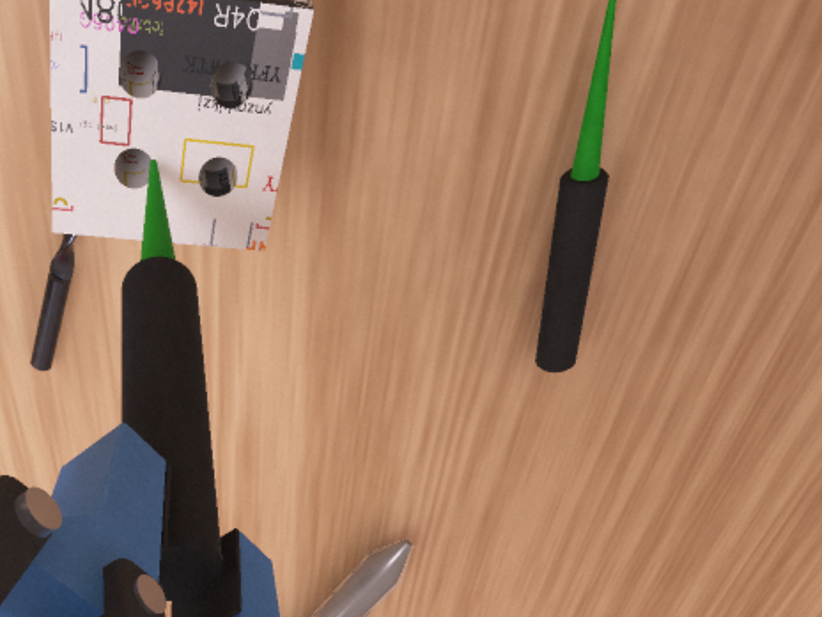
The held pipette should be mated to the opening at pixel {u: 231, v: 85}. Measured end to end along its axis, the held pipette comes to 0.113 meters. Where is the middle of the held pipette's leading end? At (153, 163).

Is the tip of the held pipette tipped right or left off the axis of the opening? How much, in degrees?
Right, 1 degree

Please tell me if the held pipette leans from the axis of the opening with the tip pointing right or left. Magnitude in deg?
Right, 1 degree

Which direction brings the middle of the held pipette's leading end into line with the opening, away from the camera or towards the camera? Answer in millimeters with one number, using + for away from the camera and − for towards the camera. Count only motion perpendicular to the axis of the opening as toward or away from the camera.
-12.4

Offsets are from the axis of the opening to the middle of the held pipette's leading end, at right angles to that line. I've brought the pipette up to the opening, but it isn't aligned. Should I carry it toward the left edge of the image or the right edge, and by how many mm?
The right edge, 18.0 mm

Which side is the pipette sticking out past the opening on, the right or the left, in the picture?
left

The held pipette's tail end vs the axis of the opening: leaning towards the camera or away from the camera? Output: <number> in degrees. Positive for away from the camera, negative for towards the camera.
-1
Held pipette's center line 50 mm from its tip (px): (159, 299)
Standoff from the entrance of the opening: 0.2 mm
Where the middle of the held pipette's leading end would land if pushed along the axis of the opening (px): (153, 162)
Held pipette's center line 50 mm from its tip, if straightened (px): (163, 303)
